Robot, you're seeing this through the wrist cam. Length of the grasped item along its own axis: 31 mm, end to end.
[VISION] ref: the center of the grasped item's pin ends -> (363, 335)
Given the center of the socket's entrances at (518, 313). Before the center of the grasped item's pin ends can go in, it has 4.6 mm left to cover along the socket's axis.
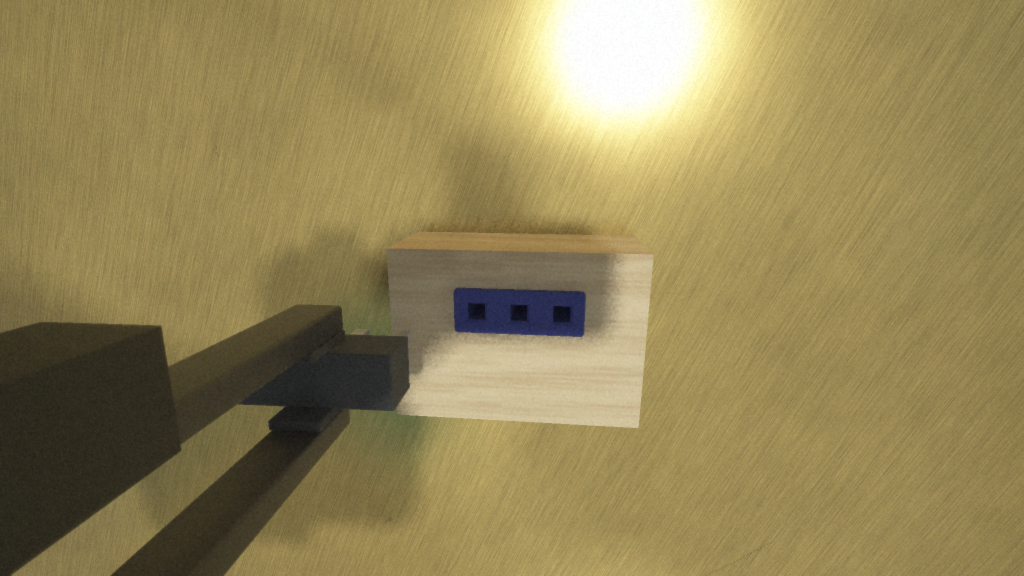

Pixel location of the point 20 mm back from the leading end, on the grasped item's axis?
(331, 361)
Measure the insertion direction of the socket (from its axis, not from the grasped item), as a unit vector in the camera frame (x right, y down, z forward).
[0.10, -0.27, 0.96]
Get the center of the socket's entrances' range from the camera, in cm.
13.0 cm
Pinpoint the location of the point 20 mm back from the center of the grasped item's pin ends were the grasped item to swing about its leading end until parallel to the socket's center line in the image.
(329, 365)
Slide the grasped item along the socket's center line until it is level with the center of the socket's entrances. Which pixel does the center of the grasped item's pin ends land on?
(369, 329)
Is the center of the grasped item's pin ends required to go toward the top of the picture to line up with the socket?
Yes
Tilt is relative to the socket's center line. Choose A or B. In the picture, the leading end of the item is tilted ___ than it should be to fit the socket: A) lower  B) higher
A
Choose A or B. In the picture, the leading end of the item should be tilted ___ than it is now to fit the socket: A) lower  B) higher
B
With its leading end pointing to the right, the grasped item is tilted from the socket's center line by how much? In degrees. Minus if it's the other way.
-1
